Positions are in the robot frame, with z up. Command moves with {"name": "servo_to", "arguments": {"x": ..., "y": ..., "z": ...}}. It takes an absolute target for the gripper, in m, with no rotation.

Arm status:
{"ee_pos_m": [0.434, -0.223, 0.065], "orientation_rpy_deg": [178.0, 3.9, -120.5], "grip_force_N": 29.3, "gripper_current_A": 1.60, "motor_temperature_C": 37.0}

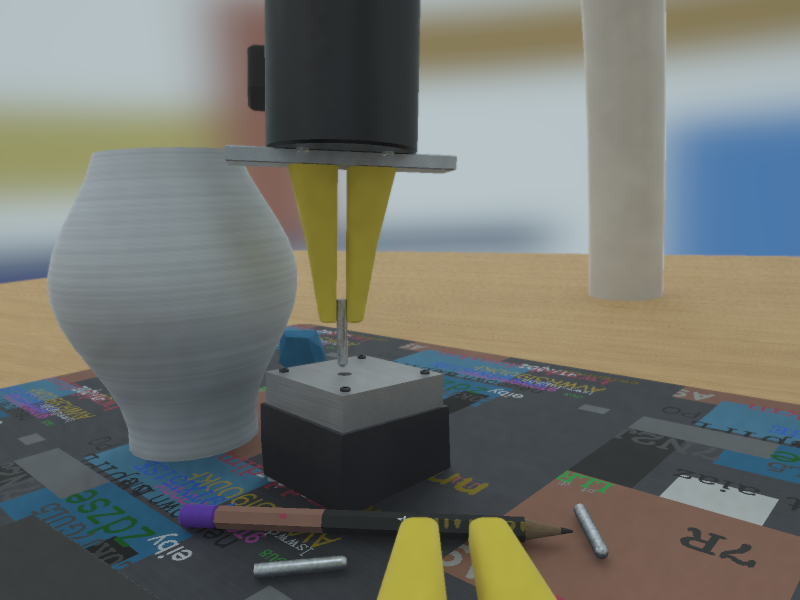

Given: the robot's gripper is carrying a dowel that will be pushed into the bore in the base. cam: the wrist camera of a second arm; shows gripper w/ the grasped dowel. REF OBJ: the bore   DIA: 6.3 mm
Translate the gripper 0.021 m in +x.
{"name": "servo_to", "arguments": {"x": 0.455, "y": -0.223, "z": 0.065}}
